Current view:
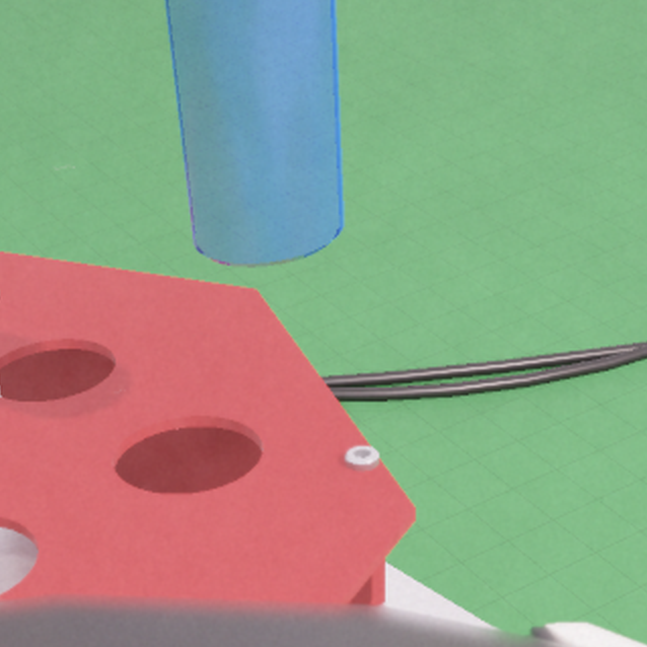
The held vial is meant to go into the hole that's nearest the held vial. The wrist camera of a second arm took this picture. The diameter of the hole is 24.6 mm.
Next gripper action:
Tilt the held vial's tail end 2° right, pivoting on its tip. Shift the held vial 14.6 mm left and 1.2 mm away from the camera. Then guide it straight in.

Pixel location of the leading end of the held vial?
[268, 237]

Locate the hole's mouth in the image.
[187, 453]

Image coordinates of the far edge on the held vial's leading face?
[264, 211]

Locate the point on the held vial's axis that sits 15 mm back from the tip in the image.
[259, 129]

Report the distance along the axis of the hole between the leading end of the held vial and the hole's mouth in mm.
34.4 mm

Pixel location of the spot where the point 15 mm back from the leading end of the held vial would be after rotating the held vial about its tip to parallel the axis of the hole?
[263, 128]

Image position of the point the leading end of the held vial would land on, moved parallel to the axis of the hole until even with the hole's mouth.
[277, 448]
